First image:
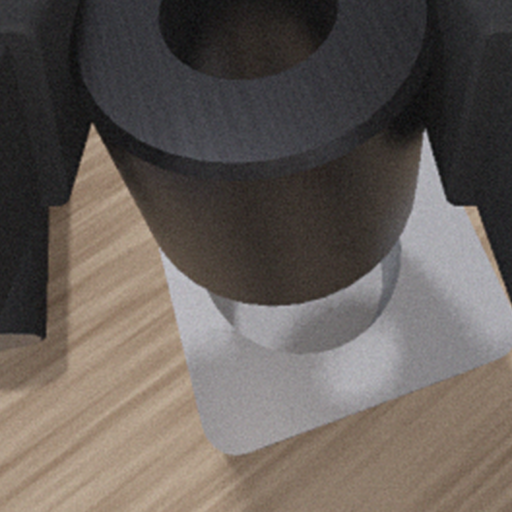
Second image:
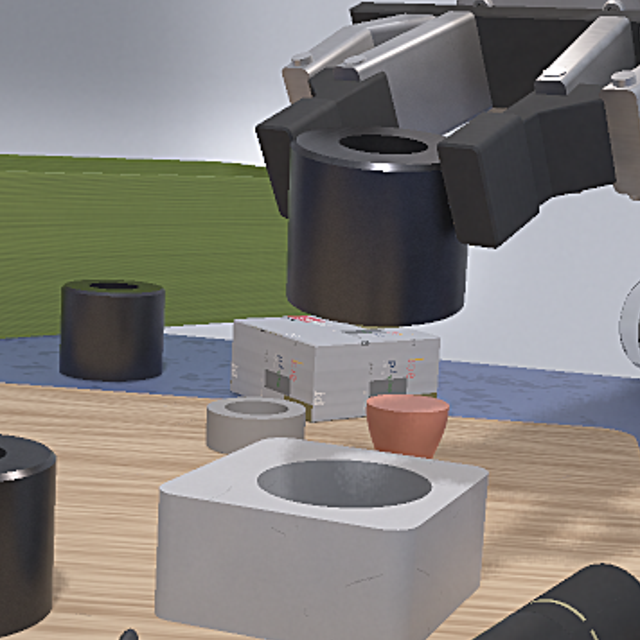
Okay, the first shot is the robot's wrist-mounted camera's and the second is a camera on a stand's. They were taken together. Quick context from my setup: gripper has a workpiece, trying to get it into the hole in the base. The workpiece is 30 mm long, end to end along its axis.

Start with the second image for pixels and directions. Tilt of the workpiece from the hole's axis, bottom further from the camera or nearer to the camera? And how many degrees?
10.5° further
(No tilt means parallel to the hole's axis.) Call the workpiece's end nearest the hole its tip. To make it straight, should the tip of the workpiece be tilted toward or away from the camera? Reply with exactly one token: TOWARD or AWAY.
TOWARD
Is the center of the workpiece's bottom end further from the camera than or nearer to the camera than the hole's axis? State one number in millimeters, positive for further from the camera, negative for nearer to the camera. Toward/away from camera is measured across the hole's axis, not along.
-2.9
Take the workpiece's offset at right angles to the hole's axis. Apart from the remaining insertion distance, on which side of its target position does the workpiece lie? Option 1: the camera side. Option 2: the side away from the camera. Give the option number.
1
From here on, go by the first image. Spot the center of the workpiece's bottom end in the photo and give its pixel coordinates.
[276, 164]
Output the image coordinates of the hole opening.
[299, 242]
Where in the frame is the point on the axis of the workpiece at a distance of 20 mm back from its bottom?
[259, 69]
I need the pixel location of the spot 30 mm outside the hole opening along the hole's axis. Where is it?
[310, 184]
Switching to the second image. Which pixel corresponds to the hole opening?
[345, 482]
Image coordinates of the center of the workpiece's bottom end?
[375, 296]
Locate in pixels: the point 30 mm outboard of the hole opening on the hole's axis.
[354, 334]
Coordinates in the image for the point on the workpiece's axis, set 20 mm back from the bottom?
[381, 196]
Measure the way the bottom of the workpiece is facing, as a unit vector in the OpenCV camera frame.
[-0.09, 0.94, 0.32]
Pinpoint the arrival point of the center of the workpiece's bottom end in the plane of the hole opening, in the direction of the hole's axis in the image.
[364, 487]
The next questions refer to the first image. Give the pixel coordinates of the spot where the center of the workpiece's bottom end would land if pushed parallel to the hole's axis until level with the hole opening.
[271, 243]
